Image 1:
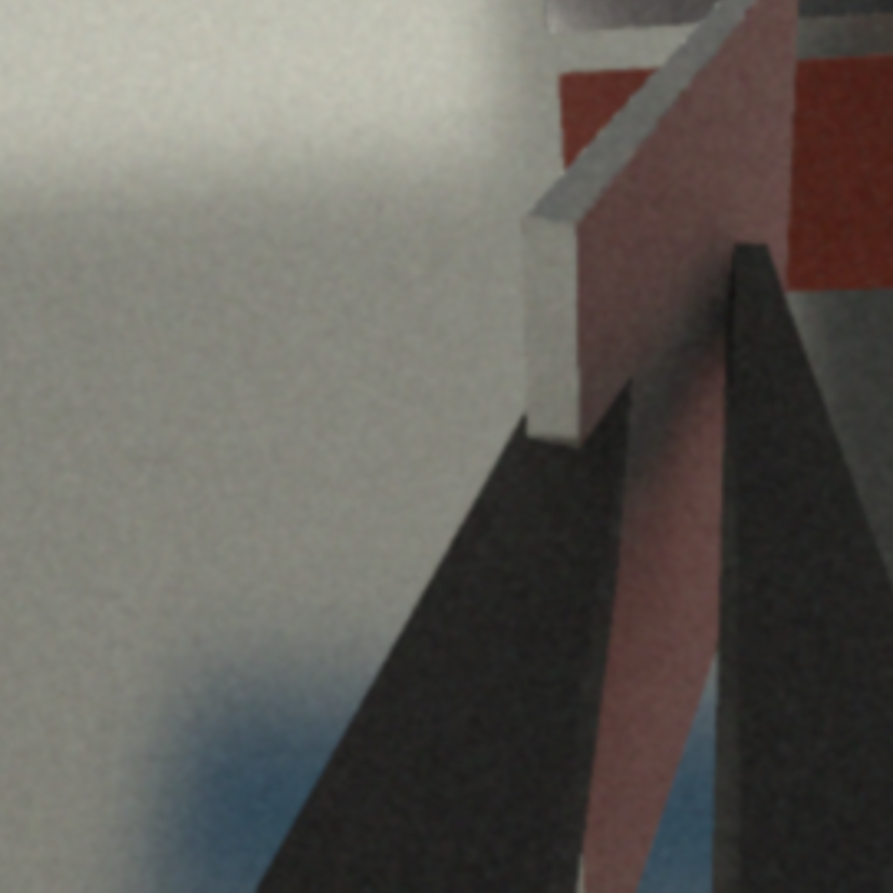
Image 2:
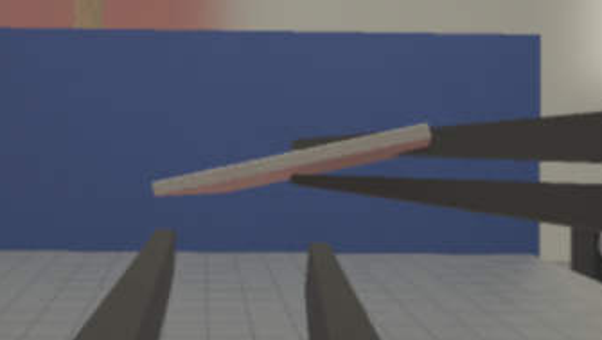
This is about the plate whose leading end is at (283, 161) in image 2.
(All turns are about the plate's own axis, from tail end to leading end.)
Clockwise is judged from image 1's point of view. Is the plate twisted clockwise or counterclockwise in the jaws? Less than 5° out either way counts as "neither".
clockwise
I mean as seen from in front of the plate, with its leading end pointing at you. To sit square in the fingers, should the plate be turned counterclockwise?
no
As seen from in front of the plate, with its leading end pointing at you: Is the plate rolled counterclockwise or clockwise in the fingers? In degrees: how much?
counterclockwise, 13°
